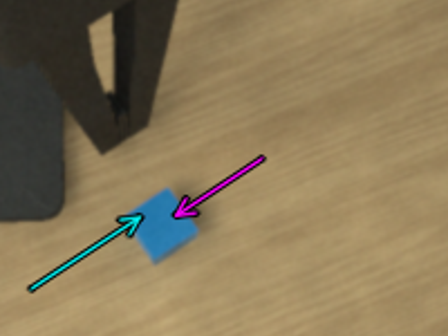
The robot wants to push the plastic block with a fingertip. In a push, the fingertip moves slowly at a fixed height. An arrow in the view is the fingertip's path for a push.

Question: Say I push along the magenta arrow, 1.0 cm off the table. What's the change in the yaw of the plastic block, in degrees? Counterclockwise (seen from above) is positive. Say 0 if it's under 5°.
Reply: 0
